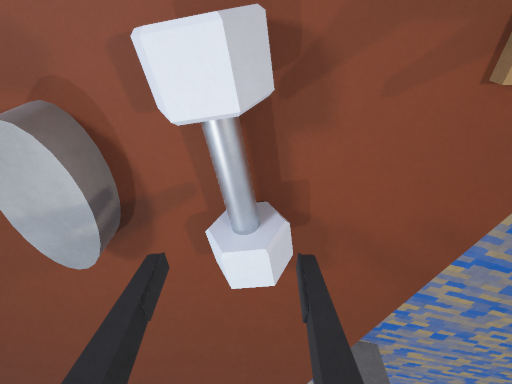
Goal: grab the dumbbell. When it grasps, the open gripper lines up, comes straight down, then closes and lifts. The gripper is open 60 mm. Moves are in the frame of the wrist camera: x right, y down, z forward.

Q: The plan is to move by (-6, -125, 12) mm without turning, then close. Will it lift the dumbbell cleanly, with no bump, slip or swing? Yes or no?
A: No

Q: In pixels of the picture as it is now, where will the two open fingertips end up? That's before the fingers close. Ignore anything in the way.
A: (163, 10) and (280, 7)

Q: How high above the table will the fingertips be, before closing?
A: 27 mm

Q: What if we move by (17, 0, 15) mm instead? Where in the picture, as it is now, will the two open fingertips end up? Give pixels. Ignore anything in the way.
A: (209, 252) and (324, 252)

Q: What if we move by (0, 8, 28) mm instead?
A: (184, 261) and (288, 262)
